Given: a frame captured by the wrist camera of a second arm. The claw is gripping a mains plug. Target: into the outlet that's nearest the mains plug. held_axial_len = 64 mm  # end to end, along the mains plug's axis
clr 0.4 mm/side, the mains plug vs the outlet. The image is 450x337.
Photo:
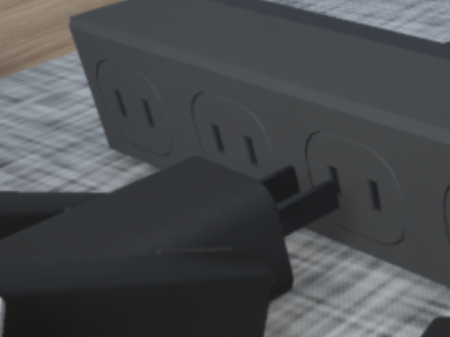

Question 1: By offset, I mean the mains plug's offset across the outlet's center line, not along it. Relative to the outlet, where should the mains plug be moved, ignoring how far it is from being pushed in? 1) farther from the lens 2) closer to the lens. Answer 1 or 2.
2

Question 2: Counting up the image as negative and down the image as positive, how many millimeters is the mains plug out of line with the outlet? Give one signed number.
-4.5 mm

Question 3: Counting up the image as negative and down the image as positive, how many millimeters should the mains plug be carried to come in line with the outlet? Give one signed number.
+4.5 mm
